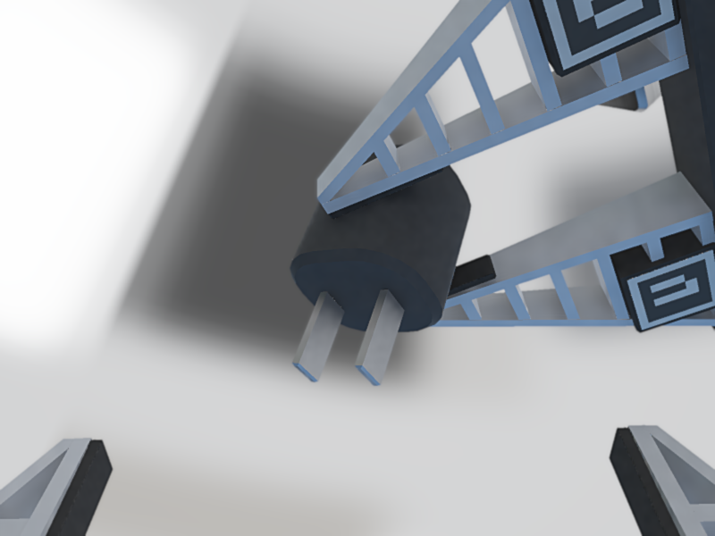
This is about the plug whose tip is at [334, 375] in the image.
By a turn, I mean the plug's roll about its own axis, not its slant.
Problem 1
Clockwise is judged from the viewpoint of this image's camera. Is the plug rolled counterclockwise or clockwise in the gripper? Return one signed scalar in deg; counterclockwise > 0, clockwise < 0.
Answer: 0
